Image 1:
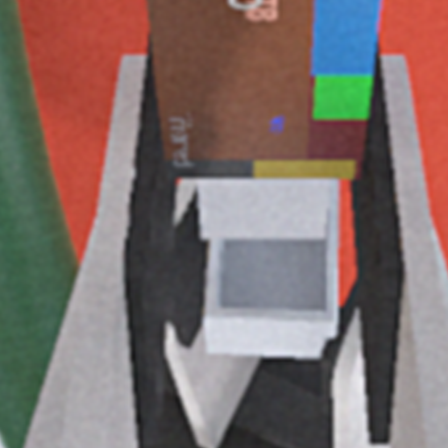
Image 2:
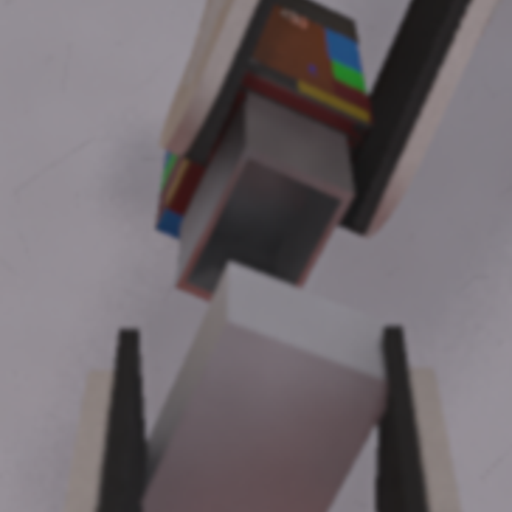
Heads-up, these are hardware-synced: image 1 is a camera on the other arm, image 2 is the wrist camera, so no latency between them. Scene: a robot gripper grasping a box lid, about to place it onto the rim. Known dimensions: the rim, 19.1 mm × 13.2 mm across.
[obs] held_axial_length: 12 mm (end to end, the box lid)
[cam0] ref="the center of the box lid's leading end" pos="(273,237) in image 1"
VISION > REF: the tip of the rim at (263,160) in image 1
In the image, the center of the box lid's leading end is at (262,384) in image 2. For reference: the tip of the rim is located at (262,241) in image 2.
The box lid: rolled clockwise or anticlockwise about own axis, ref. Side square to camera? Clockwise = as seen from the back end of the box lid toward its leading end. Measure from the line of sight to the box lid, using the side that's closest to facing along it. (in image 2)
Clockwise
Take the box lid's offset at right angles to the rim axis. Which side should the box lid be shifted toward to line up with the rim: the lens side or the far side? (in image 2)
the lens side
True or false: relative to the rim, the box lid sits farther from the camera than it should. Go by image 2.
True
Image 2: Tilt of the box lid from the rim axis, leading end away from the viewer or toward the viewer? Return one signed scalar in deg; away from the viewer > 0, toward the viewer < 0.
0.0
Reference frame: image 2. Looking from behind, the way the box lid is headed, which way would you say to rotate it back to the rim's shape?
Clockwise.
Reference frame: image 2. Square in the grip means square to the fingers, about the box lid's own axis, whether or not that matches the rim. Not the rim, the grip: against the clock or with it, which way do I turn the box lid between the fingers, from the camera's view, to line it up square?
against
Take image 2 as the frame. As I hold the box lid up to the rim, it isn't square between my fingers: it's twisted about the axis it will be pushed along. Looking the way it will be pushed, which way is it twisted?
Clockwise
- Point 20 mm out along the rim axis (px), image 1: (263,238)
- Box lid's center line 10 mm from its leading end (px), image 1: (273,269)
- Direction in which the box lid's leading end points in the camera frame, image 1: [0.00, -0.52, -0.85]
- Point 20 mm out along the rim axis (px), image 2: (263,324)
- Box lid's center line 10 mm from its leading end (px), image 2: (263,438)
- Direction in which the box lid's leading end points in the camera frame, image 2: [0.00, -0.49, 0.87]
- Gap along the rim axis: 26.4 mm
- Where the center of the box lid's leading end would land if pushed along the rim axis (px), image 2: (261,268)
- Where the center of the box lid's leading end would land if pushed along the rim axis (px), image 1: (275,136)
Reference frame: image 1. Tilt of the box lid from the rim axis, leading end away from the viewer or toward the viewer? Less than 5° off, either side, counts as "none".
none
